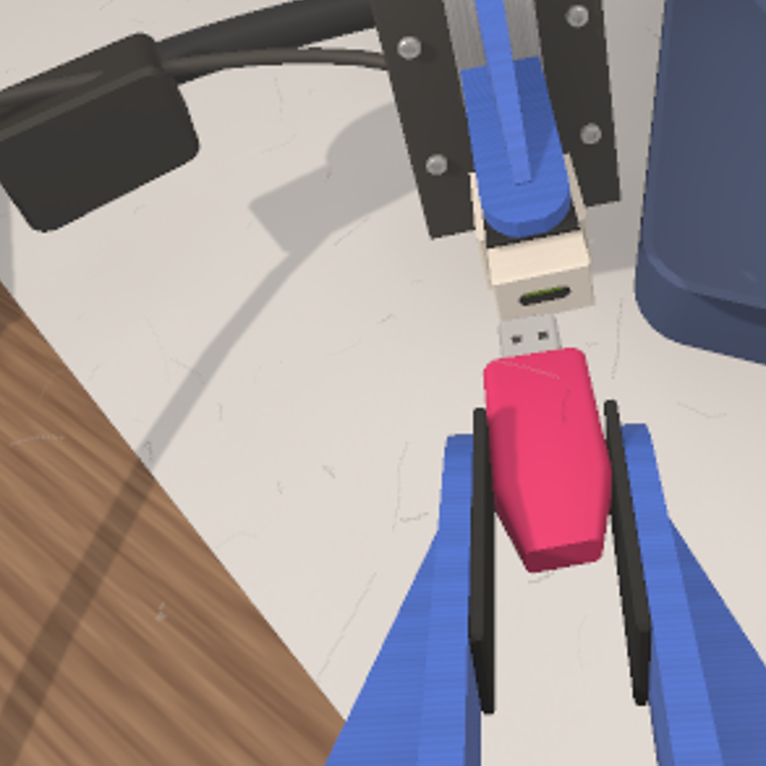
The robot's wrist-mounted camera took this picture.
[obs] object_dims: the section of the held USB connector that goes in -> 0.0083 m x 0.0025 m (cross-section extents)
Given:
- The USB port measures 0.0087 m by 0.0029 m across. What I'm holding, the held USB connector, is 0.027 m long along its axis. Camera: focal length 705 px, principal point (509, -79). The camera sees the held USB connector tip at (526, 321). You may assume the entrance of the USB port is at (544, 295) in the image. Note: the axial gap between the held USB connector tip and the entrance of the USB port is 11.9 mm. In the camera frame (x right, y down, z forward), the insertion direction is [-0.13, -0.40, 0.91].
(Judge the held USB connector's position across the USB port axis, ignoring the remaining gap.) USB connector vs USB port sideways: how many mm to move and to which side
3.3 mm, right
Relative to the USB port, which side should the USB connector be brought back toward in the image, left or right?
Right
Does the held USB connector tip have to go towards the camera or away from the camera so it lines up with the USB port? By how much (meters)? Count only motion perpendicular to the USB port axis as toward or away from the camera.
0.0110 m away
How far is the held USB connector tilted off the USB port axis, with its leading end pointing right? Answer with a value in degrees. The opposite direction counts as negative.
0
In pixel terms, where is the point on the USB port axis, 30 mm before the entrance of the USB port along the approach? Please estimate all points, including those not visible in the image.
(586, 507)
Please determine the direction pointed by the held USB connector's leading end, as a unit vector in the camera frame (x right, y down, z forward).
[-0.12, -0.39, 0.91]
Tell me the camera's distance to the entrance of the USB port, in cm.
13.0 cm
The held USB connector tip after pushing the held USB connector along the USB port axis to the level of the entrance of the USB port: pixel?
(515, 252)
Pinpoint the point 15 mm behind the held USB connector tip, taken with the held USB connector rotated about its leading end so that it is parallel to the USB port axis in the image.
(545, 434)
